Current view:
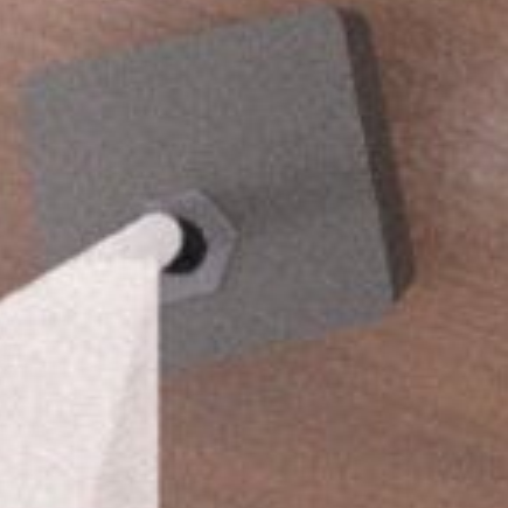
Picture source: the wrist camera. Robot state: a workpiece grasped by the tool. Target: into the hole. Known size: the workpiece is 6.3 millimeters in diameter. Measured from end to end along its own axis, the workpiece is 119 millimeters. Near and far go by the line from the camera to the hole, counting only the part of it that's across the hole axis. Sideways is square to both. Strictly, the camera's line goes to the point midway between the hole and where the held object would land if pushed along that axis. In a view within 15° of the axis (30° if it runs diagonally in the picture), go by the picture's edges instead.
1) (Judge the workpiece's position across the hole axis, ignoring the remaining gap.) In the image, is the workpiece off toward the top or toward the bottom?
Top
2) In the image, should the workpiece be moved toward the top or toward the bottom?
Bottom
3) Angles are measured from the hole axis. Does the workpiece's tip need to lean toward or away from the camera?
It needs to lean toward the camera.
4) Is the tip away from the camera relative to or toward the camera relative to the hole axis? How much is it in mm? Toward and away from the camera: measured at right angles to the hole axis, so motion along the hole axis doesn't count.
away, 1.5 mm
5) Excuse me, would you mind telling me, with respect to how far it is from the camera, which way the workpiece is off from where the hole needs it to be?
Too far from the camera
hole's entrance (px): (178, 248)
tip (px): (155, 240)
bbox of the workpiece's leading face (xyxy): [128, 214, 181, 266]
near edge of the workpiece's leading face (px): (179, 229)
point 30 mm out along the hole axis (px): (93, 288)
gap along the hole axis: 2.6 mm
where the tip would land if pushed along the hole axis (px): (161, 237)
